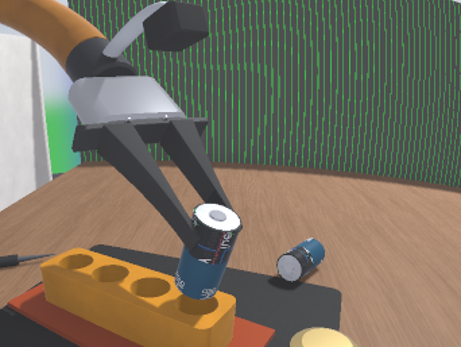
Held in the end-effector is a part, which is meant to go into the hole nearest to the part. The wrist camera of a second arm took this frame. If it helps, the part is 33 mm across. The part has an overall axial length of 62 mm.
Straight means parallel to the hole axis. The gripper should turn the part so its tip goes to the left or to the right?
So the tip goes to the right.
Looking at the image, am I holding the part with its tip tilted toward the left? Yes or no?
Yes
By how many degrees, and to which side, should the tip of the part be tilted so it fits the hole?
12.6° to the right
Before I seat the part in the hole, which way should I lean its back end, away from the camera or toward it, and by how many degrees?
Away from the camera, by 13.5 degrees.
